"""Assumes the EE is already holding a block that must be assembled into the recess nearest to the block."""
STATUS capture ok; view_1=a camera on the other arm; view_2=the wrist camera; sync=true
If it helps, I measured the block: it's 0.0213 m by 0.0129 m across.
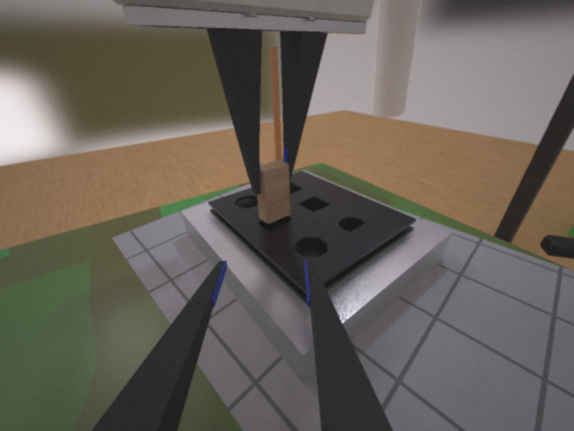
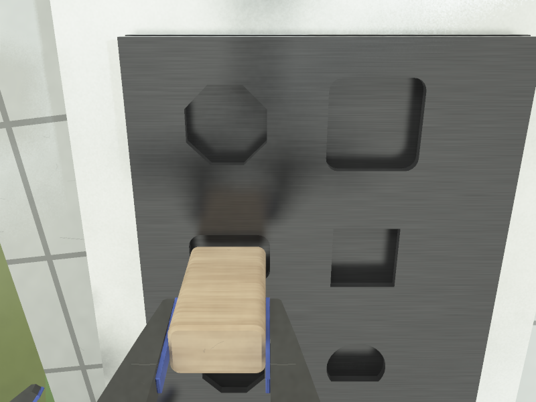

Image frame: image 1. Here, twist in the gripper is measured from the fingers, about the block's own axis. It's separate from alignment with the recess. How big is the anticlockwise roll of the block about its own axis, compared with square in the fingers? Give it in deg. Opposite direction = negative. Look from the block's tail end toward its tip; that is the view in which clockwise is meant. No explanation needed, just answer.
0
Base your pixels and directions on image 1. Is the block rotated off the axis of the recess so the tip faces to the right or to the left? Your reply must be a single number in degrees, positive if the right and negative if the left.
0
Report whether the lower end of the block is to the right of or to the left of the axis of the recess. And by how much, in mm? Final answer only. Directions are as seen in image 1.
0.0 mm
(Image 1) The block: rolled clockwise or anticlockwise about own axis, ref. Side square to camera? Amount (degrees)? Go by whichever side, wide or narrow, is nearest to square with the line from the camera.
Anticlockwise, 34°
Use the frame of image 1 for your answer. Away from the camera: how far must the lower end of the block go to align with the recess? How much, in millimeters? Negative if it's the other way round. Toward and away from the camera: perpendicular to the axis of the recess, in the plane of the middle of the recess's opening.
0.0
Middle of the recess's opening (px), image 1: [275, 220]
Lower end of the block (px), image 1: [274, 216]
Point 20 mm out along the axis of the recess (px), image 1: [273, 197]
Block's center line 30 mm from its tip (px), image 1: [272, 178]
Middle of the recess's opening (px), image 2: [229, 258]
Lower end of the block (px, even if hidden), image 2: [228, 265]
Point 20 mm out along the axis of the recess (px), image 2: [224, 294]
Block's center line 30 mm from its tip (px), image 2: [220, 326]
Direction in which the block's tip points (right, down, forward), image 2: [0.00, -0.37, 0.93]
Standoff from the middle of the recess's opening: 4.2 mm
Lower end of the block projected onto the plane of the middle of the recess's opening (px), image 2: [229, 258]
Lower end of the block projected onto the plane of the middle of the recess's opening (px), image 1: [275, 220]
